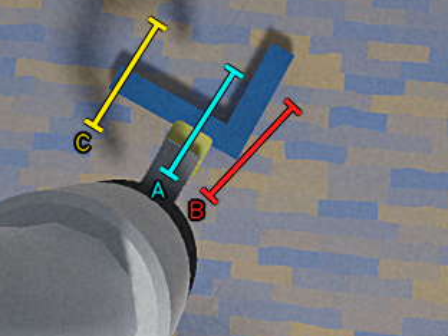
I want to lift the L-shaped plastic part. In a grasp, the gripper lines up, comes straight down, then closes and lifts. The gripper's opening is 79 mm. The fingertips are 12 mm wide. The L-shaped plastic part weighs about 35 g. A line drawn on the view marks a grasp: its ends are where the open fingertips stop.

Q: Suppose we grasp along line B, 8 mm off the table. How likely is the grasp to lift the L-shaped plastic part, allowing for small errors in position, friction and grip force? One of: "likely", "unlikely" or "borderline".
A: unlikely
